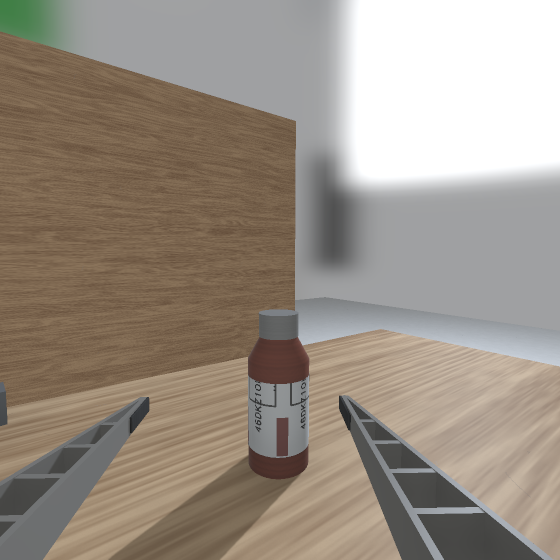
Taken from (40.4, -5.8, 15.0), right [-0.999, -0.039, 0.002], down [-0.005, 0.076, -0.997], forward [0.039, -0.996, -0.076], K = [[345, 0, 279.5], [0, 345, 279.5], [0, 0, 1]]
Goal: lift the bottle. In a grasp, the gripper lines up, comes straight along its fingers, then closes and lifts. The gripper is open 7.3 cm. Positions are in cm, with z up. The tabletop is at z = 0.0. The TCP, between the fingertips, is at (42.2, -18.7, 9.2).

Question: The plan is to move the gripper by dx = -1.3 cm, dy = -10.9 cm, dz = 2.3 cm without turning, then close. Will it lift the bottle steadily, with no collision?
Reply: No

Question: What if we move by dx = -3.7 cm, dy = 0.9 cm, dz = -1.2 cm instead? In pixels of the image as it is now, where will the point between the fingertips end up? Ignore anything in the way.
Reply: (343, 446)

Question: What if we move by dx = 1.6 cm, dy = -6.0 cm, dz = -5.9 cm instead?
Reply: (232, 458)

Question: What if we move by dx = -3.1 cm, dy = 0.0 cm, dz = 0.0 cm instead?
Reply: (325, 404)

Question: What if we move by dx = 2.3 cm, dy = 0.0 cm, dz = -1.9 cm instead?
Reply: (186, 448)

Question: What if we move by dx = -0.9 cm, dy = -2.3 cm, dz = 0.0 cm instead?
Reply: (271, 381)

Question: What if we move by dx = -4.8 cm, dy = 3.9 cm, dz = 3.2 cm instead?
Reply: (406, 351)

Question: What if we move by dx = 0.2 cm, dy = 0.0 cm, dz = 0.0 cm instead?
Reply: (239, 402)

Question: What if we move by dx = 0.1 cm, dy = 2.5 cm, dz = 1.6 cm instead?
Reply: (229, 385)
